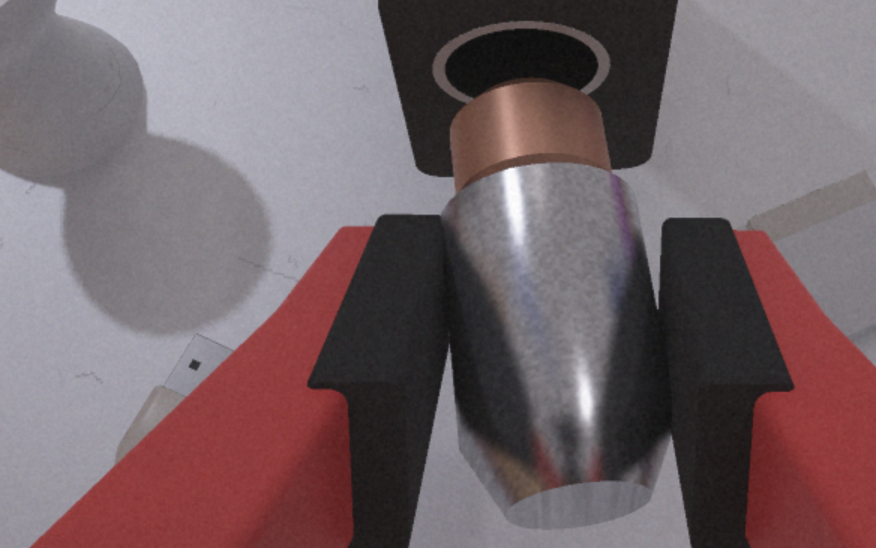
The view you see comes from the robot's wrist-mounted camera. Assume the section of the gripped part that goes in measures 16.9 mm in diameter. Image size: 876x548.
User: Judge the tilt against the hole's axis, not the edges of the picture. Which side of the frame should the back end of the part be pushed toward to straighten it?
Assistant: Left

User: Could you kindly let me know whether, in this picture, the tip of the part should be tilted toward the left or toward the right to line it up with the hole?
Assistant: The tip should be tilted toward the right.

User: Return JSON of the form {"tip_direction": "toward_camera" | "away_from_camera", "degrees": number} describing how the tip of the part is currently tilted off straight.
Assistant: {"tip_direction": "away_from_camera", "degrees": 7}

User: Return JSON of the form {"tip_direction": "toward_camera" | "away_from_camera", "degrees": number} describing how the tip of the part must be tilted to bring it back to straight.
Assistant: {"tip_direction": "toward_camera", "degrees": 7}
